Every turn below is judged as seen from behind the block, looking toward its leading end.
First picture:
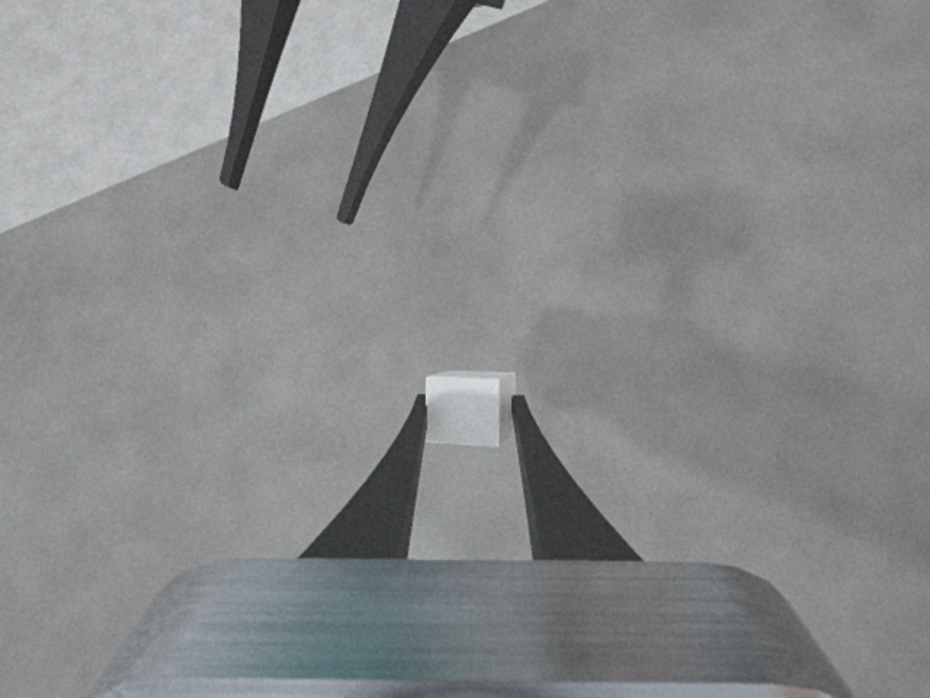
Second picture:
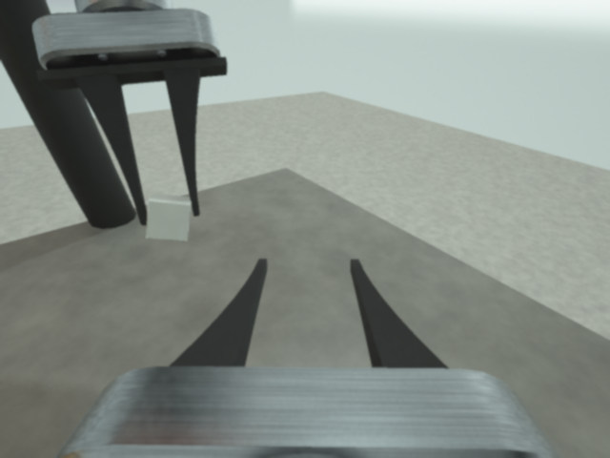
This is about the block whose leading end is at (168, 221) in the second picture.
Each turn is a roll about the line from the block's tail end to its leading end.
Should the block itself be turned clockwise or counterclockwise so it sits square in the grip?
Clockwise
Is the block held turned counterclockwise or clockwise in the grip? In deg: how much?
17° counterclockwise
